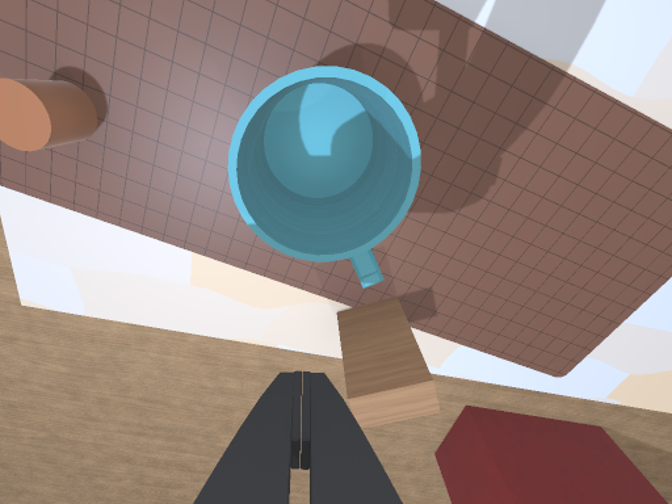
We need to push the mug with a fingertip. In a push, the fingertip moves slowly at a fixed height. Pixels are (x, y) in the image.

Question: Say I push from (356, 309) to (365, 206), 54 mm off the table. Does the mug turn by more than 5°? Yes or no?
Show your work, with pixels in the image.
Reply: In the image, it goes mostly up.
The center of mass is at (324, 164). Projected to the push's height, it's at (325, 169).
The push's line passes right of the center of mass.
Pushing up, right of the center of mass, turns it counterclockwise.
Answer: Yes
